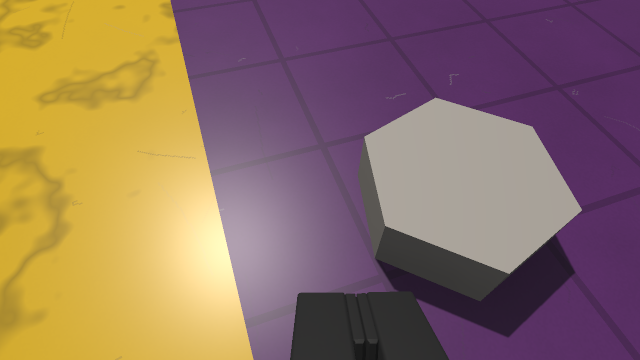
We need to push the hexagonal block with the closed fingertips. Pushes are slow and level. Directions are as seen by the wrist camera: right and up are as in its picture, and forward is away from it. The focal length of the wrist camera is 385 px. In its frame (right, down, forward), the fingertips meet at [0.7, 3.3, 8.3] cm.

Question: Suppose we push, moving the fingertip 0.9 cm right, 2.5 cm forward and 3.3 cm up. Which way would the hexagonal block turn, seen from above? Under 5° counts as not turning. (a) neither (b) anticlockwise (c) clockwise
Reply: c

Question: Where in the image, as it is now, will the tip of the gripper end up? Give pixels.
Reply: [379, 180]

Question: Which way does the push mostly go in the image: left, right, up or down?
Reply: up
